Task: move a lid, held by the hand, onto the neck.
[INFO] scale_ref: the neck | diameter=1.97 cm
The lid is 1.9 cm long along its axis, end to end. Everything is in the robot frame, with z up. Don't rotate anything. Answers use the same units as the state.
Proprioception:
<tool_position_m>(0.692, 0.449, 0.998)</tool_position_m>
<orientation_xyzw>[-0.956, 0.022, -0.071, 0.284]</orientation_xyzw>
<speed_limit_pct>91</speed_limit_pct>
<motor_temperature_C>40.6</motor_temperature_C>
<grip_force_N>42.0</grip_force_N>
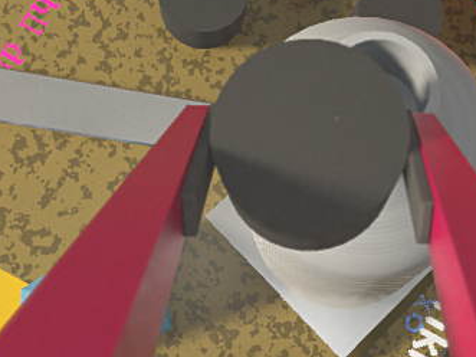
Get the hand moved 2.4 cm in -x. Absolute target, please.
(0.668, 0.449, 0.998)
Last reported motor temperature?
40.6 C
